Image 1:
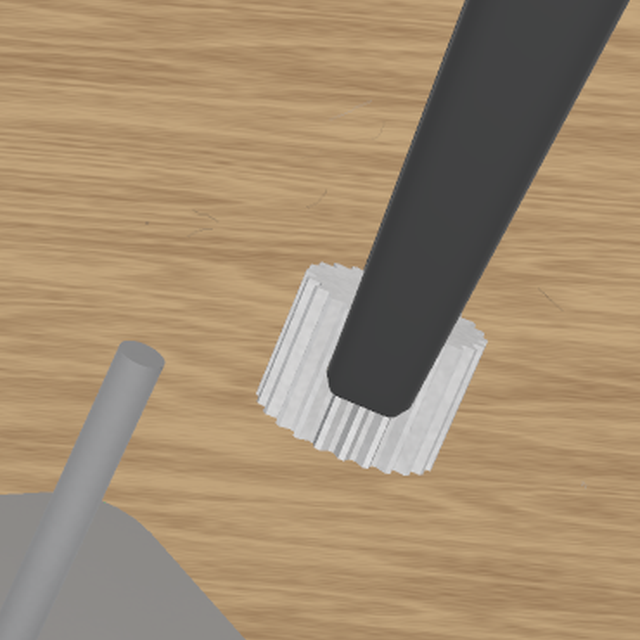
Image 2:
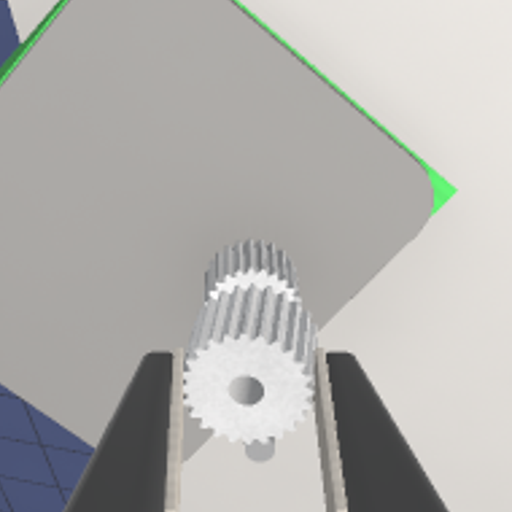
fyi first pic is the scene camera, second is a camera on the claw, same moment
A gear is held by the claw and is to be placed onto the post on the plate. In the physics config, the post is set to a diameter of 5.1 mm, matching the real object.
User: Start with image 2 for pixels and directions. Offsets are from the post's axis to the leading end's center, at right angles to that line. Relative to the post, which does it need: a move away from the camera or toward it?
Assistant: away
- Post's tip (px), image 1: (142, 354)
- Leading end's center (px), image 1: (344, 428)
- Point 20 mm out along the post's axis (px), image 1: (217, 189)
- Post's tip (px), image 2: (260, 449)
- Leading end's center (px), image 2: (255, 338)
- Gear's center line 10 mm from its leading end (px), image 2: (249, 374)
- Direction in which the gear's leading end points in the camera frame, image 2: [0.12, -0.51, 0.85]
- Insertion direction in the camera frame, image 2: [0.00, -0.46, 0.89]
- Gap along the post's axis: 1.8 mm
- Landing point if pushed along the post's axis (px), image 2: (254, 332)
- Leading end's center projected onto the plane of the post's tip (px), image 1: (337, 442)
